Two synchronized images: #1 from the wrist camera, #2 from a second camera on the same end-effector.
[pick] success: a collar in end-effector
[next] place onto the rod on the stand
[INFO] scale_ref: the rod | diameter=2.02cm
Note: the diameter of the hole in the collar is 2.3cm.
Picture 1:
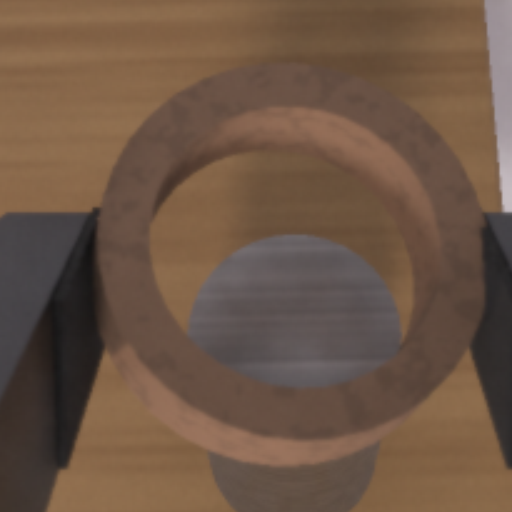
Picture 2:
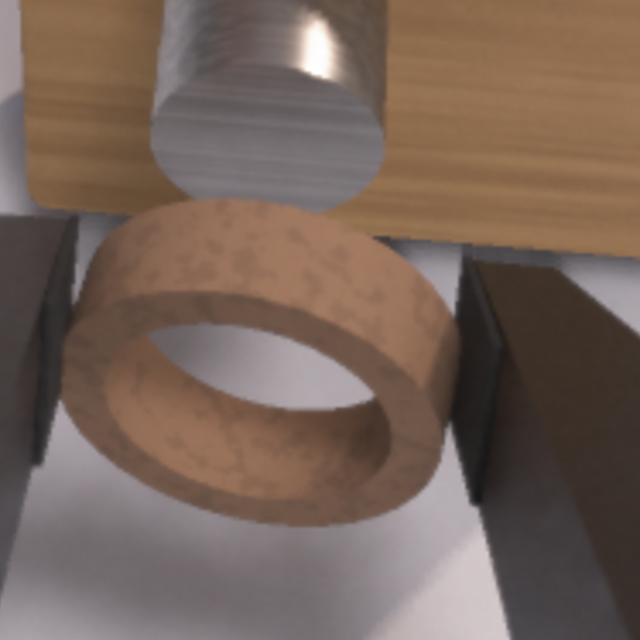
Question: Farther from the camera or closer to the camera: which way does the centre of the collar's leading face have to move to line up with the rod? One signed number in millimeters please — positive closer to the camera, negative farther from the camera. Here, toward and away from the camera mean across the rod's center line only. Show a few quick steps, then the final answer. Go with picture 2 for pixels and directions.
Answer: Picture 2: leading end at (272, 324), rod at (267, 144)
Picture 1: leading end at (278, 278), rod at (294, 335)
Let g be the gap along the axis, d the offset away from picture 2's camera, and s the offset to the right in picture 2
s ≈ 1.5 mm
In picture 2 it looks 14.3 mm out along the axis: 0.76 g + 0.65 d = 14.3
In picture 1 it looks 4.6 mm out along the axis: 0.29 g + 0.96 d - 0.06 s = 4.6
Solving: g = 19.7 mm, d = -1.1 mm
Final answer: -1.1

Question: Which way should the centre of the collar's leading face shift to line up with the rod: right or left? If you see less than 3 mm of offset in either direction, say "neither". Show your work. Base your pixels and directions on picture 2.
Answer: Leading end at (272, 324), rod at (267, 144)
Gap along the axis ≈ 19.6 mm
Pushed straight on, it lands at (284, 139)
Its miss has a component of 17.0 px right
Scale that way ≈ 11.68 px/mm
Offset = 17.0 / 11.68 = 1.5 mm
Final answer: neither

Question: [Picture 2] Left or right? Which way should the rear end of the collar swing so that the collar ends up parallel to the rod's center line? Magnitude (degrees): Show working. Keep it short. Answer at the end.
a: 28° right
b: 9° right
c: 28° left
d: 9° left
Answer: Leading end at (272, 324)
10 mm back along its center line: (244, 424)
If it were straight, that would be at (265, 428)
The difference has a component of 21.2 px left
At about 12.89 px/mm, that's 21.2 / 12.89 = 1.6 mm
Its rear end leans asin(1.6 / 10) = 9° that way, so its leading end points right
Final answer: b
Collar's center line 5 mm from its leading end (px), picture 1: (288, 259)
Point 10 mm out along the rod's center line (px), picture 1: (294, 302)
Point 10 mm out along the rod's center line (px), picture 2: (260, 236)
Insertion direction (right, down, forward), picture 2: [0.03, -0.81, 0.58]
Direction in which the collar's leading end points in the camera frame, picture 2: [0.20, -0.78, 0.59]
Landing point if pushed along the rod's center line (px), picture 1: (279, 345)

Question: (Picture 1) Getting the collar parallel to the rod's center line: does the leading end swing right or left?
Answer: Right

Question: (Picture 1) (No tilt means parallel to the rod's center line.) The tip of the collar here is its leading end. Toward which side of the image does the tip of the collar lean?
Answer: Left
